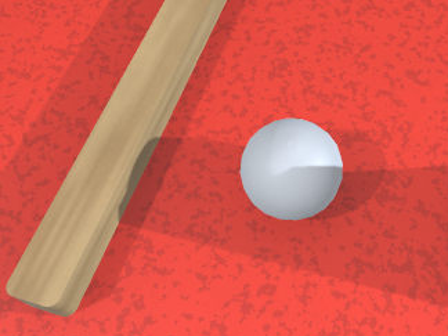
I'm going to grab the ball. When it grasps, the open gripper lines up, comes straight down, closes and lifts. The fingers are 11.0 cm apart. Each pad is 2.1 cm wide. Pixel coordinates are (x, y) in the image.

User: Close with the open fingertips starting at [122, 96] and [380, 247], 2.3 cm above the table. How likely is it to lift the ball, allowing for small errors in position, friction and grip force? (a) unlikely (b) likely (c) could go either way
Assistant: c
